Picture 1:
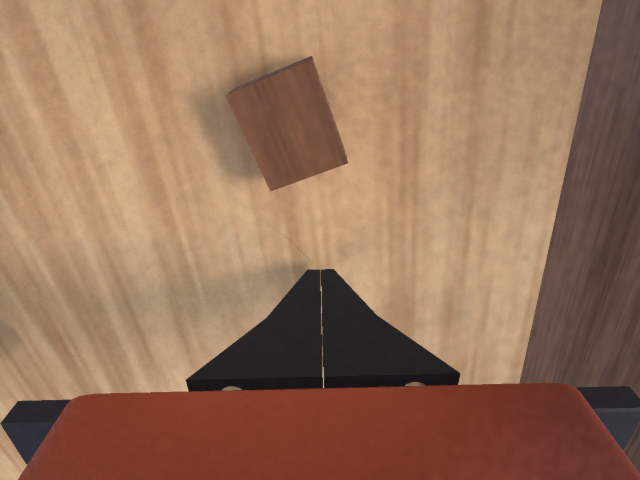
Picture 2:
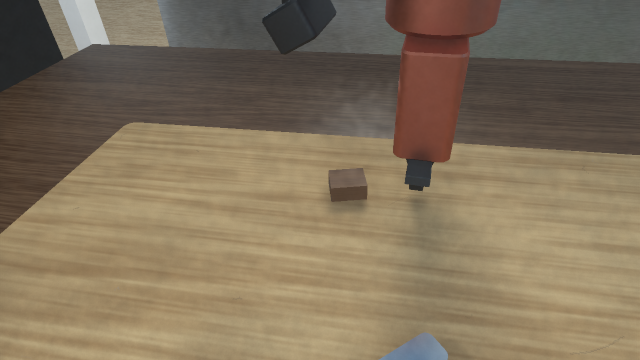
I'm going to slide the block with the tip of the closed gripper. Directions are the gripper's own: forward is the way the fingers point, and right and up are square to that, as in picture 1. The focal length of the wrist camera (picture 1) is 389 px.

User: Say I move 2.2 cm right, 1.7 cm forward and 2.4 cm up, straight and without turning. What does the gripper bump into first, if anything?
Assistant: The table

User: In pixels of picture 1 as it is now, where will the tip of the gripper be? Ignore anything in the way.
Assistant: (384, 188)

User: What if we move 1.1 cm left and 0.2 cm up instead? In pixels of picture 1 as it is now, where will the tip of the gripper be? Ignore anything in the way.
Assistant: (287, 276)

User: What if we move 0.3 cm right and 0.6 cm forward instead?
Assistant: (328, 269)
